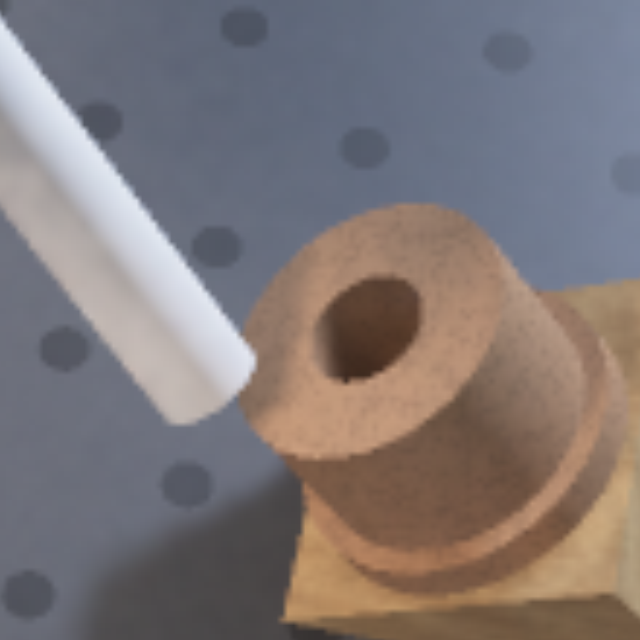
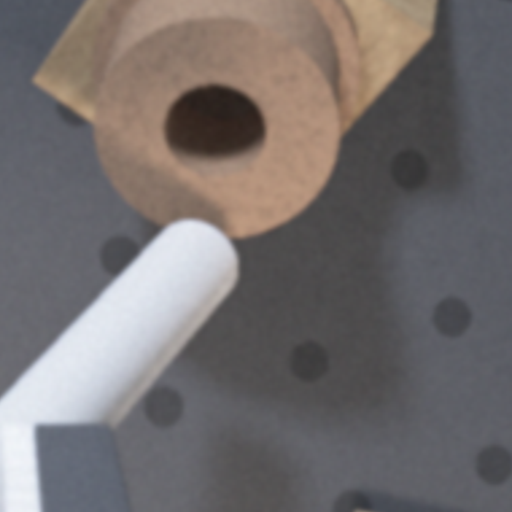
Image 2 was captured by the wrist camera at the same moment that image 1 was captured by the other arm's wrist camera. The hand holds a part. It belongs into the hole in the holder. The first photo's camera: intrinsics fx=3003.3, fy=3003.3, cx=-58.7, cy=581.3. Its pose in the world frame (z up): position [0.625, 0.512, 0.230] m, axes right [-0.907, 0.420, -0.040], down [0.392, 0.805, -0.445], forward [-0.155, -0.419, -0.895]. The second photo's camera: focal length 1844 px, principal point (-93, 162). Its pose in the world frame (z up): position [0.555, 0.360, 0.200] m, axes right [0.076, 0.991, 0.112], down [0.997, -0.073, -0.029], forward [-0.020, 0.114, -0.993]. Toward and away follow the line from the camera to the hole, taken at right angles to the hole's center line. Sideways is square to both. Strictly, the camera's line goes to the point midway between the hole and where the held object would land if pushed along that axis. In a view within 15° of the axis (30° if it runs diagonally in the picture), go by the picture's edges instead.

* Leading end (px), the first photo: (208, 385)
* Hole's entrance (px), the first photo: (365, 328)
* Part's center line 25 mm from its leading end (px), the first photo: (30, 153)
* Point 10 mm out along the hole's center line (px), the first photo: (305, 259)
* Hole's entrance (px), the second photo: (214, 130)
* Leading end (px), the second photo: (196, 261)
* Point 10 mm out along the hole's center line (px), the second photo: (207, 174)
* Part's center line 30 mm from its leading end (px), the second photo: (70, 400)
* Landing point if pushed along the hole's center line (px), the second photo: (198, 242)
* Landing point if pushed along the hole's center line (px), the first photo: (233, 411)

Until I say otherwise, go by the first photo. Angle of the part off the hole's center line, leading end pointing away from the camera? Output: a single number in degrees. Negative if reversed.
-16

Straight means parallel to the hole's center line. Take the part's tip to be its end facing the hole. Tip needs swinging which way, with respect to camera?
Away from the camera.
